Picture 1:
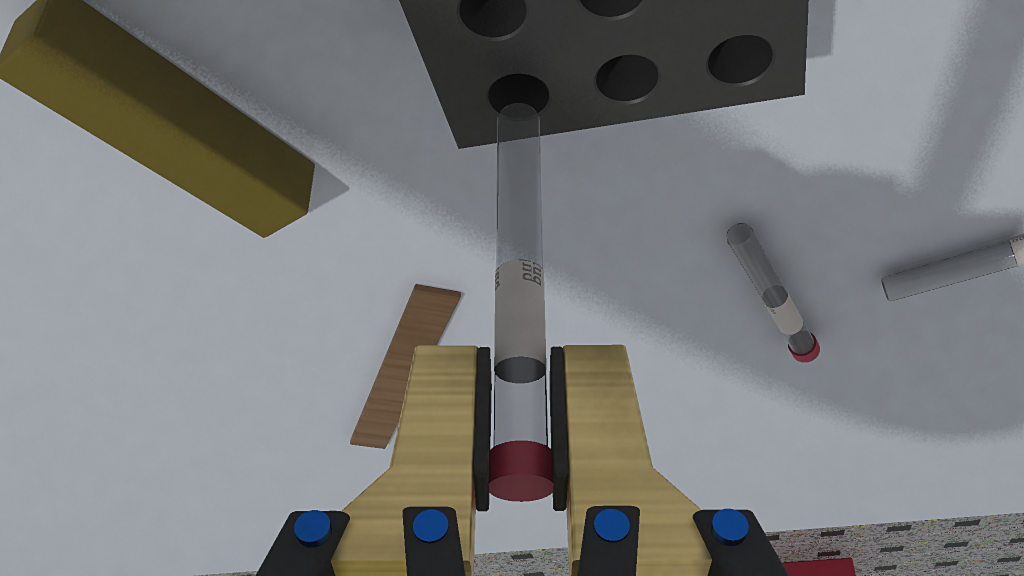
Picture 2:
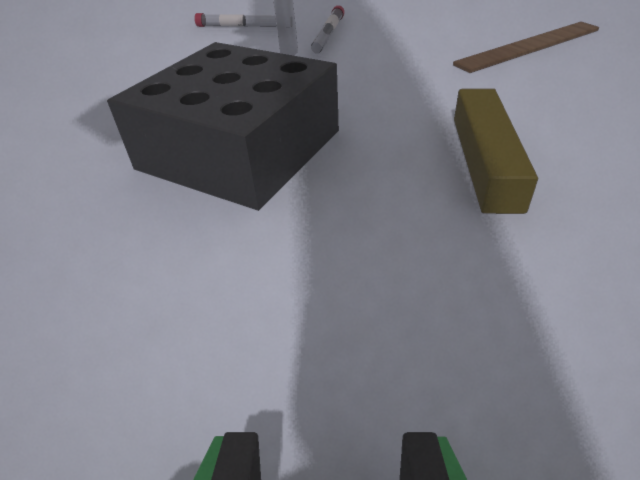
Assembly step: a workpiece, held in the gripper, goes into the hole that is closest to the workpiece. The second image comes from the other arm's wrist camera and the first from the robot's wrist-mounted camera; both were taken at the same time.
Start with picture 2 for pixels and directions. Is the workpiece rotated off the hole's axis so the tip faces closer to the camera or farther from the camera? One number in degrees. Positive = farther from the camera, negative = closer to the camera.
1

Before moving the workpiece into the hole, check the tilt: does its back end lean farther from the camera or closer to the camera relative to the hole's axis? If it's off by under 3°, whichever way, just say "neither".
neither

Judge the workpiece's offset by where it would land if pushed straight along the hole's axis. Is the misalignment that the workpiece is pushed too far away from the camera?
No

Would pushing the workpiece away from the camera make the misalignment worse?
No

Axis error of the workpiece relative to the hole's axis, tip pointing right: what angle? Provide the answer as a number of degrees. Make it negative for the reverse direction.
1

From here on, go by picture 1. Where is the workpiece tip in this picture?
(518, 117)

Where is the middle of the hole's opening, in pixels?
(518, 98)

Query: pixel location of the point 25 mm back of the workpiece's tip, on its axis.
(519, 218)

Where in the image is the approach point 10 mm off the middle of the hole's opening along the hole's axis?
(519, 135)

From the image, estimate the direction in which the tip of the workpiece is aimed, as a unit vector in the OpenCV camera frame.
[0.00, -0.81, 0.58]

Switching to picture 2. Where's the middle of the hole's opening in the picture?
(293, 66)

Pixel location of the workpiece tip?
(289, 52)

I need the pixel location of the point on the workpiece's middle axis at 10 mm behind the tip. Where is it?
(286, 29)

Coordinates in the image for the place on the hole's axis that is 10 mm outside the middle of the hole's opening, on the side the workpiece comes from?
(291, 44)

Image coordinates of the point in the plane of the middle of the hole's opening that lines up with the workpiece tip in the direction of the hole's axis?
(290, 68)

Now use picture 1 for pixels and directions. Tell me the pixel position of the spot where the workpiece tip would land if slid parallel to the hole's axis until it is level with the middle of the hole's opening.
(518, 90)

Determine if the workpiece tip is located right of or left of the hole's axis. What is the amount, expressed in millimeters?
0.1 mm left
